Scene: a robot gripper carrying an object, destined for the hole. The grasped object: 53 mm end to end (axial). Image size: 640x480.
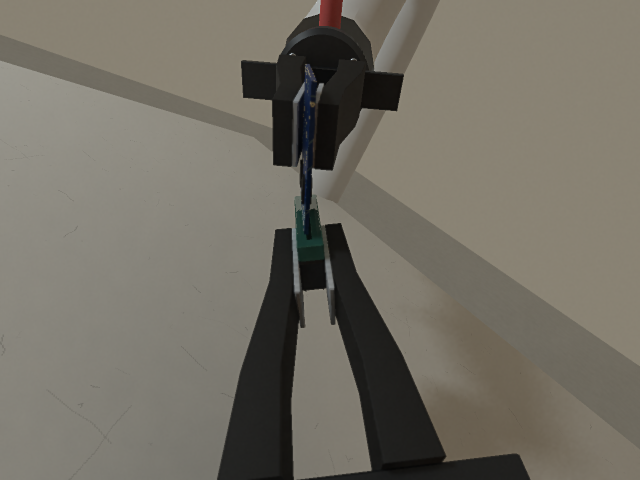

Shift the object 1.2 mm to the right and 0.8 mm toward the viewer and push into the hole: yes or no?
No. Tilt the object's rear end 7.4° to the left, pivoting on its leading end. Then make that move, and guide it straight in.

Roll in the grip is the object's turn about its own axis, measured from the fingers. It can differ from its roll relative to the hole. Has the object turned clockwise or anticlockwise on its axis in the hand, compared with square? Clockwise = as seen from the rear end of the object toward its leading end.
anticlockwise
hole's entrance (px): (307, 217)
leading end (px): (303, 213)
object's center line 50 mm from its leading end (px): (309, 82)
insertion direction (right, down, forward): [0.06, 0.81, 0.59]
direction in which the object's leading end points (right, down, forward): [-0.07, 0.81, 0.58]
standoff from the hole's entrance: 1.6 mm
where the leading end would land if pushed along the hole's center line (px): (304, 216)
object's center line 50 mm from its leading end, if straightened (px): (290, 83)
